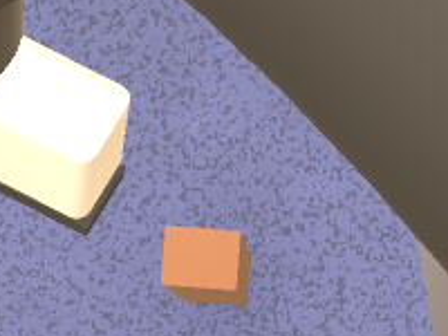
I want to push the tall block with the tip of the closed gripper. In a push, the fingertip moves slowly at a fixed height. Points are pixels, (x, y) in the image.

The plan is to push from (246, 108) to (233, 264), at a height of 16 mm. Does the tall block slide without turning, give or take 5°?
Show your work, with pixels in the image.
In the image, it goes mostly down.
The center of mass is at (210, 269). Projected to the push's height, it's at (215, 275).
The push's line passes right of the center of mass.
Pushing down, right of the center of mass, turns it clockwise.
Answer: No.
